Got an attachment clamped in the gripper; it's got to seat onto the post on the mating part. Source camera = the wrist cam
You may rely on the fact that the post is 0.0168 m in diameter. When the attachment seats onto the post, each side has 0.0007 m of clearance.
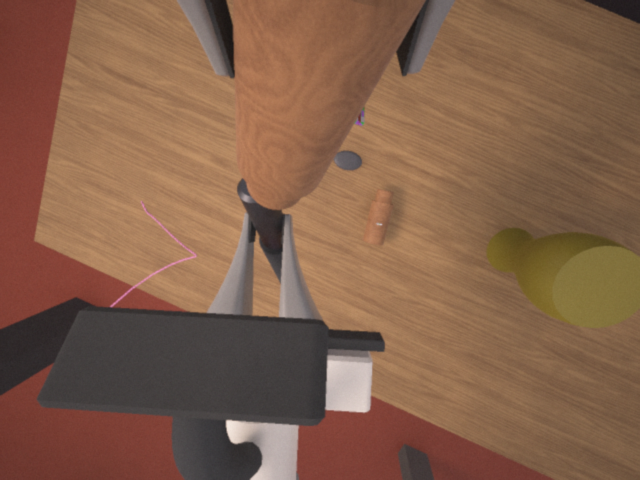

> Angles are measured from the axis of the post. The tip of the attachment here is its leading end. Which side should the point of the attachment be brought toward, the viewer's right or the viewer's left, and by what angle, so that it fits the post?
The viewer's right, 13°
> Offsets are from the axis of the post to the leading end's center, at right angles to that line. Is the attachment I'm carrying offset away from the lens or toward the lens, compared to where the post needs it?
It's offset toward the lens.
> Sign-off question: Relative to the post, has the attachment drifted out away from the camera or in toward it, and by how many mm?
In toward the camera, 6 mm
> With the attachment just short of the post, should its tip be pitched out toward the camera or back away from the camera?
Out toward the camera
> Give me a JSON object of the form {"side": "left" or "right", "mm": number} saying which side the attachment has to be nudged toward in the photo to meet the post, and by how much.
{"side": "left", "mm": 9}
